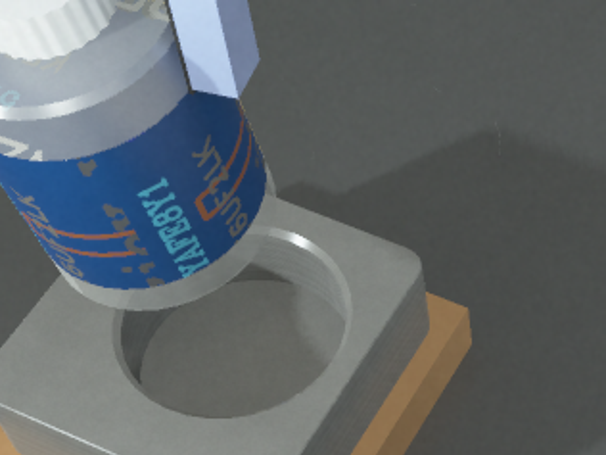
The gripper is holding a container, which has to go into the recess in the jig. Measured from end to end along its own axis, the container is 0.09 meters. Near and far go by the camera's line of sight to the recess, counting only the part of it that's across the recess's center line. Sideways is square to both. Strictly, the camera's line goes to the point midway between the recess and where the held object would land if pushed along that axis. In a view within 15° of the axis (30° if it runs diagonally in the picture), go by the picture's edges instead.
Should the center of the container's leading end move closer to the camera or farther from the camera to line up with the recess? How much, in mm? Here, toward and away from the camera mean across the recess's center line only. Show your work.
Lower end at (166, 220), recess at (232, 317)
Gap along the axis ≈ 40.5 mm
Pushed straight in, it lands at (198, 308)
Its miss has a component of 19.3 px farther from the camera
Scale that way ≈ 2.69 px/mm
Offset = 19.3 / 2.69 = 7.2 mm
=> Closer, 7.2 mm

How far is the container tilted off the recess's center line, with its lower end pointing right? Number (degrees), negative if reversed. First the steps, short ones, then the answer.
Lower end at (166, 220)
50 mm back along its center line: (97, 93)
If it were straight, that would be at (117, 87)
The difference has a component of 21.5 px left
At about 4.2 px/mm, that's 21.5 / 4.2 = 5.1 mm
Its top leans asin(5.1 / 50) = 6° that way, so its lower end points right
=> 6
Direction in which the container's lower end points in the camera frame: [0.09, 0.48, 0.88]
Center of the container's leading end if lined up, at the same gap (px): (203, 229)
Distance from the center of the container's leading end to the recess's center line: 11.2 mm
